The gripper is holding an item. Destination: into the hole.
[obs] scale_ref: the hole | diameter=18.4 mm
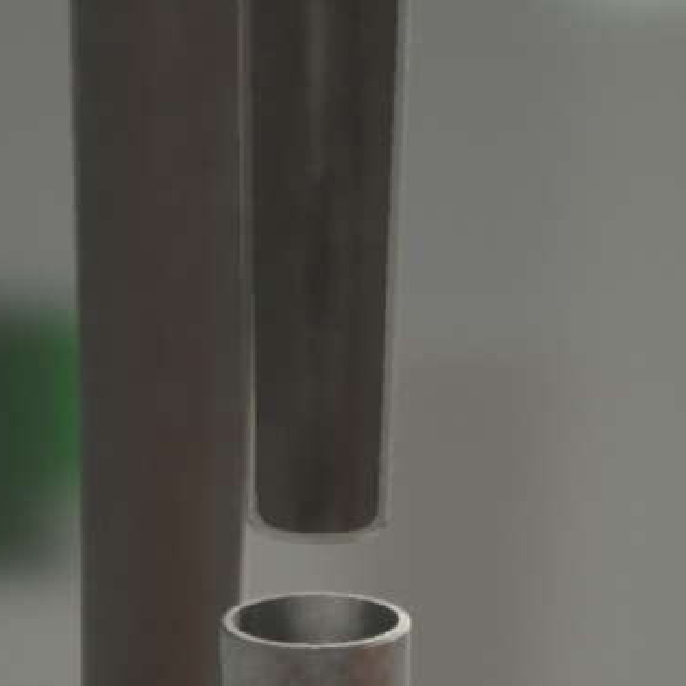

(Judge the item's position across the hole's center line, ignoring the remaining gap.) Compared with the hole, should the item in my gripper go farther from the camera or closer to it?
It should go farther from the camera.

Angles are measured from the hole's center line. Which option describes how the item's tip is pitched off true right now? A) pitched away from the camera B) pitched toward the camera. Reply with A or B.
A
